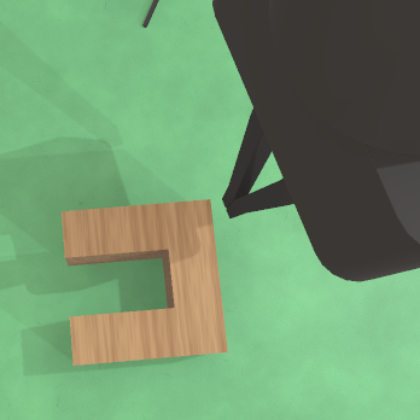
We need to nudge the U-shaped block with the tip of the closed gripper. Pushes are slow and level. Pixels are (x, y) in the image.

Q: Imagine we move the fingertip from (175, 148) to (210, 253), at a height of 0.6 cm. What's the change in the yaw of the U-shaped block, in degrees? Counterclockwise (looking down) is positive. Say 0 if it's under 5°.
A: -25
